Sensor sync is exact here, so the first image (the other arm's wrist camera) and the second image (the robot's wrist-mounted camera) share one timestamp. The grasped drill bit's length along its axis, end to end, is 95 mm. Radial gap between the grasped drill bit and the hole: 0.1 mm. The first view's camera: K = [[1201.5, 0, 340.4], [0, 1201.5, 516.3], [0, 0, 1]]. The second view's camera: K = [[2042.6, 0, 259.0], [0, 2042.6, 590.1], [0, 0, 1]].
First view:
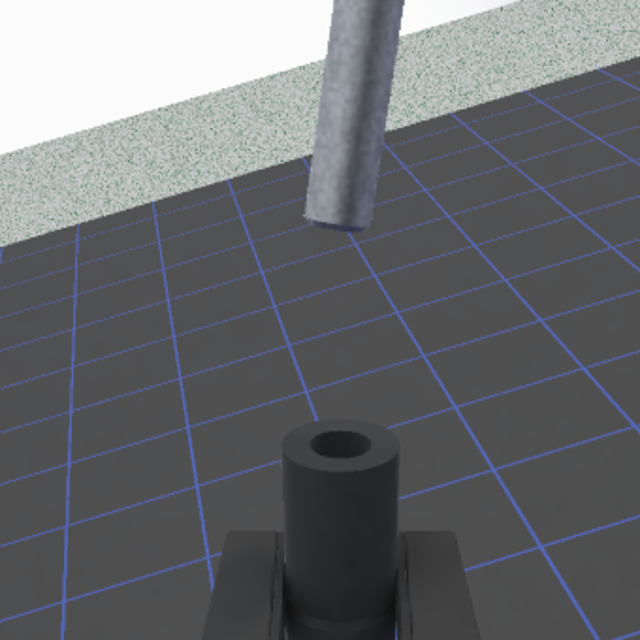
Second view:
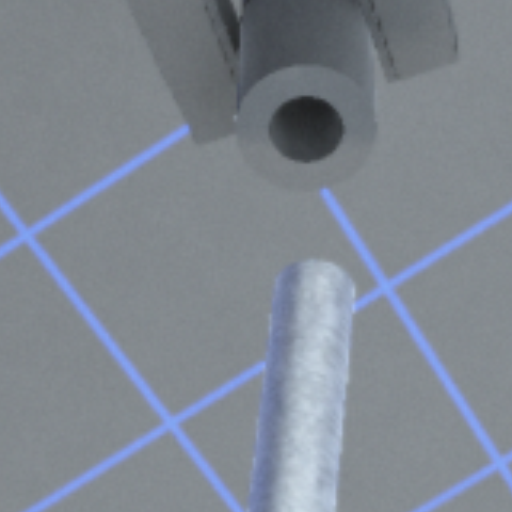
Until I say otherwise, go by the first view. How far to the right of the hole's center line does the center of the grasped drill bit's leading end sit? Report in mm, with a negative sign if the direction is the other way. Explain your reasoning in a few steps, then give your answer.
Leading end at (336, 227), hole at (340, 444)
Gap along the axis ≈ 30.7 mm
Pushed straight in, it lands at (337, 440)
Its miss has a component of 3.6 px left
Scale that way ≈ 7.04 px/mm
Offset = 3.6 / 7.04 = 0.5 mm
Answer: -0.5
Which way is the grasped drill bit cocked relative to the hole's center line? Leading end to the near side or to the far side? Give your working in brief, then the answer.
If it were straight, the grasped drill bit would be seen about 74° from end-on
It's seen about 84° from end-on
Its back end leans 84 - 74 = 10° to the far side, so its leading end points to the near side
Answer: Near side
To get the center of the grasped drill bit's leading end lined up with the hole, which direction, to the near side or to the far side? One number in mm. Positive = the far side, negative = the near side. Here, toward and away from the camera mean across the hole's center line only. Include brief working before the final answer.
The first view: leading end at (336, 227), hole at (340, 444)
The second view: leading end at (315, 282), hole at (306, 129)
Let g be the gap along the axis, d the offset away from the first view's camera, and s the offset to the right in the first view
s ≈ -0.5 mm
In the first view it looks 28.1 mm out along the axis: 0.9 g + 0.44 d = 28.1
In the second view it looks 16.1 mm out along the axis: 0.49 g + 0.82 d + 0.29 s = 16.1
Solving: g = 30.4 mm, d = 1.6 mm
Answer: -1.6
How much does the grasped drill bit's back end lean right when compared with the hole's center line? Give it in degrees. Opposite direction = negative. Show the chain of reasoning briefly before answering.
Leading end at (336, 227)
20 mm back along its center line: (359, 64)
If it were straight, that would be at (336, 65)
The difference has a component of 24.1 px right
At about 8.13 px/mm, that's 24.1 / 8.13 = 3.0 mm
Its back end leans asin(3.0 / 20) = 9° that way, so its leading end points left
Answer: 9
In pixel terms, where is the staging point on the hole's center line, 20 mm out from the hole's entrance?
(340, 309)
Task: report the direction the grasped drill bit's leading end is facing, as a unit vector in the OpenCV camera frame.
[-0.15, 0.93, 0.33]
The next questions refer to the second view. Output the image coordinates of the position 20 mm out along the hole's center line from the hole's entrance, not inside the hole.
(306, 220)
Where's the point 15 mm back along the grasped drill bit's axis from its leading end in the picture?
(304, 387)
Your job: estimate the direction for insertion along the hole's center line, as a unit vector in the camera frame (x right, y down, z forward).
[0.02, -0.67, 0.74]
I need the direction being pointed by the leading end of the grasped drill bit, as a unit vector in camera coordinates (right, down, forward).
[0.09, -0.81, 0.57]
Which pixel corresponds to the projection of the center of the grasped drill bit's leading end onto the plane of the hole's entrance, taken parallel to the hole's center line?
(314, 137)
